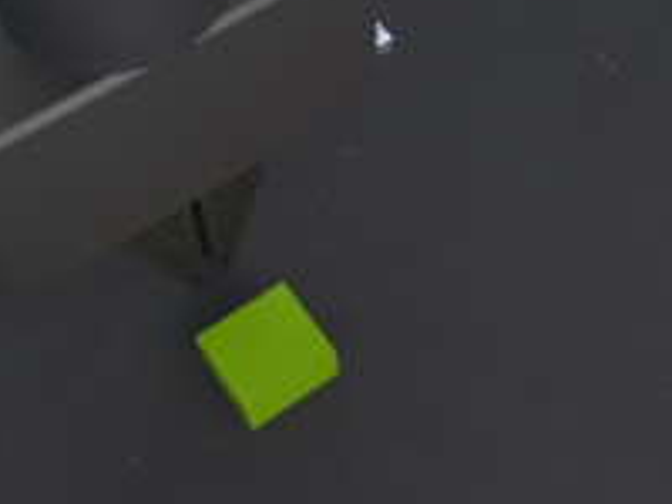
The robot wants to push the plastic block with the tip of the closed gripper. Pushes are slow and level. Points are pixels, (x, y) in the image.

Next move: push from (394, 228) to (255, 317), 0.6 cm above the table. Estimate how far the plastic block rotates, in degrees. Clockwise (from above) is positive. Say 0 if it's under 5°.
-38
